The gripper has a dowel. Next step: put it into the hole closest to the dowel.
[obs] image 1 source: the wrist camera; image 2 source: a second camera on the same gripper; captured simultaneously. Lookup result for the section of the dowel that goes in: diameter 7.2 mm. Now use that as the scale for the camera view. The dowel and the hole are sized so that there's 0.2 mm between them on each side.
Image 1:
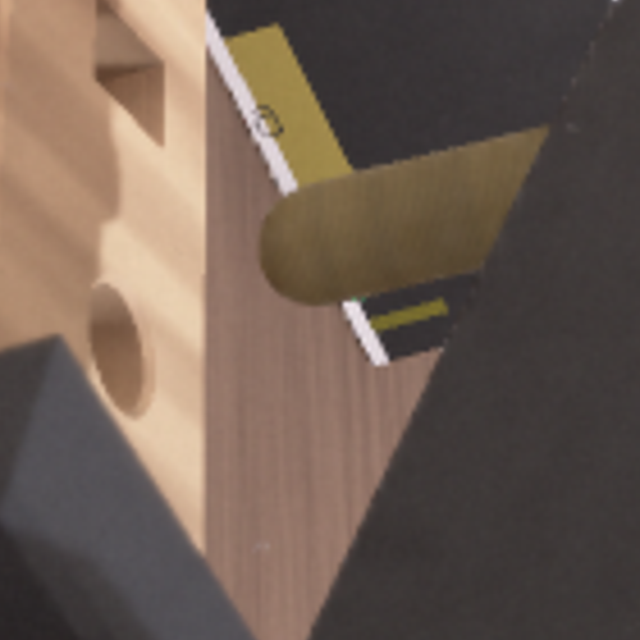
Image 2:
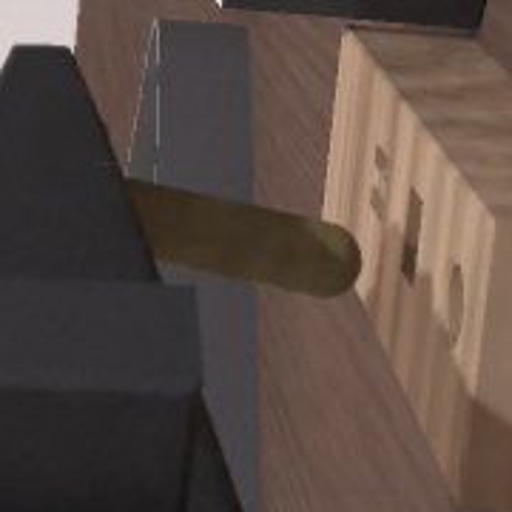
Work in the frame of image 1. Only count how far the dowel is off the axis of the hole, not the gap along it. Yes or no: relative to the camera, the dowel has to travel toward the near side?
Yes

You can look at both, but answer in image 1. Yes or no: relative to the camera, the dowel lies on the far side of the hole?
Yes

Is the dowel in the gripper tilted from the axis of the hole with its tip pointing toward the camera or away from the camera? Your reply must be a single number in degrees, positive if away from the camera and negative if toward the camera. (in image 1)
-7

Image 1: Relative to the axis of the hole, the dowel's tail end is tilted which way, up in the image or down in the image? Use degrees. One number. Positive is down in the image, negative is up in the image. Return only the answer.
2

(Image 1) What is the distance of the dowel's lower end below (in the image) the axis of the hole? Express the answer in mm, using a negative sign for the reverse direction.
-3
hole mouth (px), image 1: [123, 345]
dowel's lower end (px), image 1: [261, 258]
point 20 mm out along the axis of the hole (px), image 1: [443, 255]
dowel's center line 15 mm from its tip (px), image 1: [507, 198]
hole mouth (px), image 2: [451, 302]
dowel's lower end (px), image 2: [360, 267]
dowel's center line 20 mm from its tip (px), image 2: [156, 222]
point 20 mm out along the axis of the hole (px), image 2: [240, 285]
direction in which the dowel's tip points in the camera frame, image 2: [0.98, 0.22, 0.01]
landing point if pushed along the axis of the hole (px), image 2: [444, 274]
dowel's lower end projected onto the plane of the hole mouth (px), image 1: [134, 294]
